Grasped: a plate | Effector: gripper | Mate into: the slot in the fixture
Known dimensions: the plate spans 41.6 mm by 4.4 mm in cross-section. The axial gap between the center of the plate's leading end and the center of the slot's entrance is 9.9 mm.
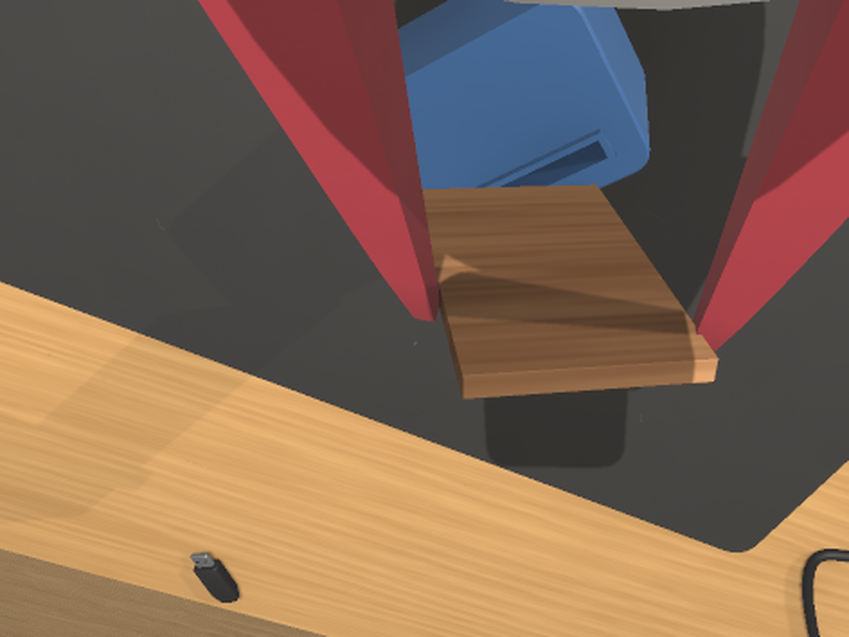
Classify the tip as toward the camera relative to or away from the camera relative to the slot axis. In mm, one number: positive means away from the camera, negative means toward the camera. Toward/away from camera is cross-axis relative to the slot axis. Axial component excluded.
-2.7
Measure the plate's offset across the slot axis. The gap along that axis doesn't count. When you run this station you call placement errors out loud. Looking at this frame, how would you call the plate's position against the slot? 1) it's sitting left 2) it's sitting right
1
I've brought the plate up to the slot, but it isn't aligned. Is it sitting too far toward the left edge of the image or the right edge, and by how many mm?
The left edge, 3.3 mm
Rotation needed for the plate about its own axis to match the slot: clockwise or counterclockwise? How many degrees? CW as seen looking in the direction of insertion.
32° counterclockwise
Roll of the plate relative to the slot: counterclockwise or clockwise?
clockwise
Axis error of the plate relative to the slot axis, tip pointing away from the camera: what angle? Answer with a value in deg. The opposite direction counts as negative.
11
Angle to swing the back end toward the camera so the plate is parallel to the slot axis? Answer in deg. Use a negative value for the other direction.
-11
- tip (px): (506, 196)
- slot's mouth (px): (522, 186)
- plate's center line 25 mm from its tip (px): (528, 241)
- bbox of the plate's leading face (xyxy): [414, 184, 596, 208]
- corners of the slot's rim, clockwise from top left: (442, 213), (598, 140), (607, 158), (452, 229)
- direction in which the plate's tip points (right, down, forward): [-0.20, -0.57, 0.80]
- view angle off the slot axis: 30°
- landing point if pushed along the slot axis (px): (510, 174)
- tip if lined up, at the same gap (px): (519, 208)
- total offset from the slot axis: 4.3 mm
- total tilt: 17°
